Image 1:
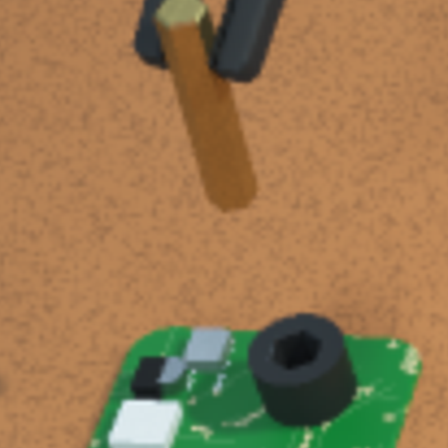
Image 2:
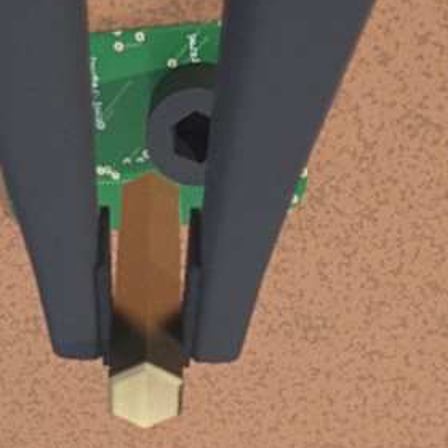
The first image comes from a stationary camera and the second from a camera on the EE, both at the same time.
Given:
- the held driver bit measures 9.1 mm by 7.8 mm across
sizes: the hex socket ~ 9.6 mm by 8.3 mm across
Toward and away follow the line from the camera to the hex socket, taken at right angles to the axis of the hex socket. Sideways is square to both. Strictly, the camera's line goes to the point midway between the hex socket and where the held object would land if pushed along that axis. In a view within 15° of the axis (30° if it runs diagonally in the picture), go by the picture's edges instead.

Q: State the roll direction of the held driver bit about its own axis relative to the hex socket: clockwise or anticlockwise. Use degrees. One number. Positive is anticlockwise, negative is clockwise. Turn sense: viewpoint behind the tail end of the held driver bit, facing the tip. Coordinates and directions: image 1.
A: -8
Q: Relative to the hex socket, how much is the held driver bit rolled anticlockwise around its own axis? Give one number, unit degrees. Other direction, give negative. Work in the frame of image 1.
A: -8
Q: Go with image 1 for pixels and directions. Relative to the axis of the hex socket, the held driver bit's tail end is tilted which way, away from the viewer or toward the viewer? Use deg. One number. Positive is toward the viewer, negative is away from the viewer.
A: +1
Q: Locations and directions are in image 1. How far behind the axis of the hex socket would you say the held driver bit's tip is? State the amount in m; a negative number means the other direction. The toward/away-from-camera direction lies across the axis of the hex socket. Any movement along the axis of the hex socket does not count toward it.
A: +0.008
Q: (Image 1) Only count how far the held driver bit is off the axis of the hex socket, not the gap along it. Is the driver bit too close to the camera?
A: No.
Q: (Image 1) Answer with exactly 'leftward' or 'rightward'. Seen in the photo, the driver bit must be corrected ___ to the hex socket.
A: rightward
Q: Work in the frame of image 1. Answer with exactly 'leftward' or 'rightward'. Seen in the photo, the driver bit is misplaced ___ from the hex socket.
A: leftward
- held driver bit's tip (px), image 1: [233, 196]
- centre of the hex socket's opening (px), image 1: [295, 349]
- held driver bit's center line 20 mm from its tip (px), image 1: [210, 114]
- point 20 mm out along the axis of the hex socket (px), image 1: [269, 273]
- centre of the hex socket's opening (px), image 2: [197, 139]
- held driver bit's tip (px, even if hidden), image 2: [150, 198]
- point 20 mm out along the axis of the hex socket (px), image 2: [194, 195]
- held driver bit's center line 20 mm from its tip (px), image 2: [148, 275]
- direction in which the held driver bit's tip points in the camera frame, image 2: [0.03, -0.63, 0.78]
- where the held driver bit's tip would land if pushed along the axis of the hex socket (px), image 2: [161, 104]
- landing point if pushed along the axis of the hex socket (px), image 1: [277, 321]
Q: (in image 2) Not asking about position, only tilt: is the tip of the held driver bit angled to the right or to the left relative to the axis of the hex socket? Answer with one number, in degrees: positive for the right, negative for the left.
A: -3
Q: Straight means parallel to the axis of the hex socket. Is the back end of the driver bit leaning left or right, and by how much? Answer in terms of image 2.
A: Right, 3°
